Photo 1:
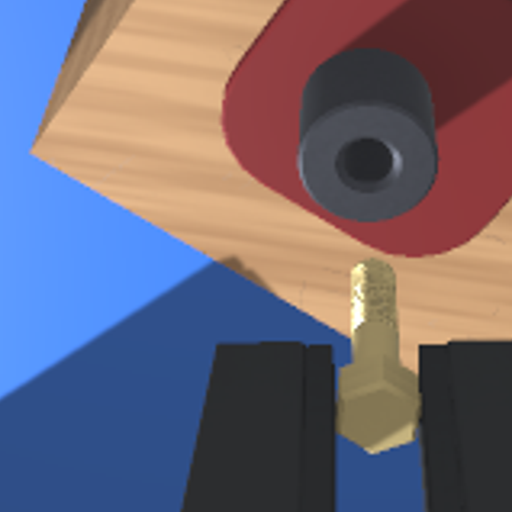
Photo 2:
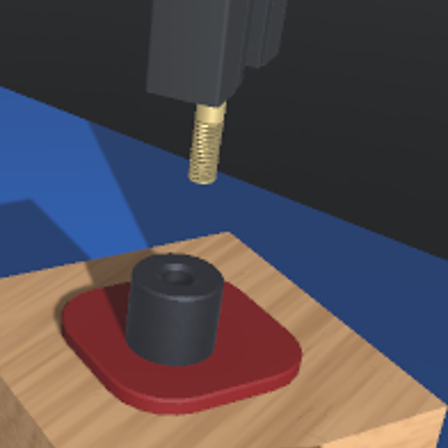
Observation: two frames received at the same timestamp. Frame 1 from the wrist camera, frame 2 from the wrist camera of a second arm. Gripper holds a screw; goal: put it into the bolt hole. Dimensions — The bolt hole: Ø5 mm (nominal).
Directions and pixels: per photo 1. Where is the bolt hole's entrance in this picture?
[368, 164]

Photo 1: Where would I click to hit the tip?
[372, 275]

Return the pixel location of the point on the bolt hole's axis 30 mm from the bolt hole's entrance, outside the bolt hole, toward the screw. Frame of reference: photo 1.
[375, 359]

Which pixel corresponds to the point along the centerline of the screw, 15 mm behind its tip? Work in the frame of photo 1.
[377, 386]

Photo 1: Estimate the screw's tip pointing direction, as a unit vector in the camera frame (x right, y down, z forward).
[0.06, -0.41, 0.91]

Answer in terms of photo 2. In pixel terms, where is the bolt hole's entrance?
[178, 274]

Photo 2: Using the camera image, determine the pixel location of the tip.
[201, 178]

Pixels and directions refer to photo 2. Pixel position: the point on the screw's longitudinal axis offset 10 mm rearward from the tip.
[210, 111]

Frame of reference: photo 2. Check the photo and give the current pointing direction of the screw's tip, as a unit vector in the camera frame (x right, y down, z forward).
[-0.06, 0.86, 0.51]

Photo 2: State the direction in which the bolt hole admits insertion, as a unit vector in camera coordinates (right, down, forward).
[-0.06, 0.86, 0.51]

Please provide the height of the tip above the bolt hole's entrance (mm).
16.3 mm

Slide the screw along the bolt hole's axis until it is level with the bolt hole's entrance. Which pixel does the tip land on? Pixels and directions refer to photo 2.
[188, 277]

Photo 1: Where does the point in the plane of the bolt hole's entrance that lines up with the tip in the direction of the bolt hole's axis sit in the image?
[369, 179]

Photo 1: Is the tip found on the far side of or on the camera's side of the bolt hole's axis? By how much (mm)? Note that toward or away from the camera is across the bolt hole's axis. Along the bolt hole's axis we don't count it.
Far side, 1.6 mm

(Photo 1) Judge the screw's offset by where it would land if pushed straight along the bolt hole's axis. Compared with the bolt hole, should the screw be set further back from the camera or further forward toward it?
Further forward

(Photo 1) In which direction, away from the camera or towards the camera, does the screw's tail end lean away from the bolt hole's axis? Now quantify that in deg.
0 degrees
